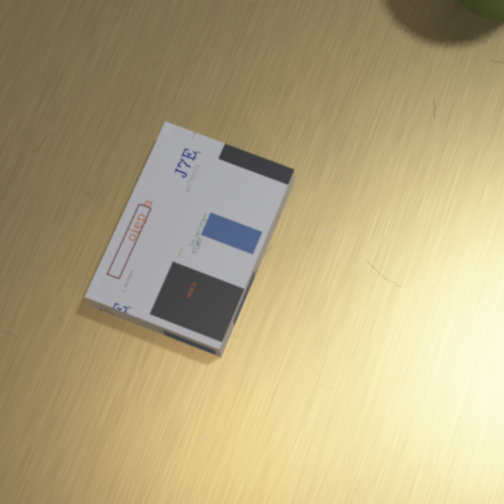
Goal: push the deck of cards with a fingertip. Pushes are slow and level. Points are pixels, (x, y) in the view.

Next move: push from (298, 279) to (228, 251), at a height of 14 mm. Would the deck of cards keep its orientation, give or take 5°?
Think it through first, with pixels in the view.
In the view, it goes mostly left.
The center of mass is at (193, 238).
The push's line passes through the center of mass.
Pushing left, through the center of mass, slides it with almost no turn.
Answer: Yes.
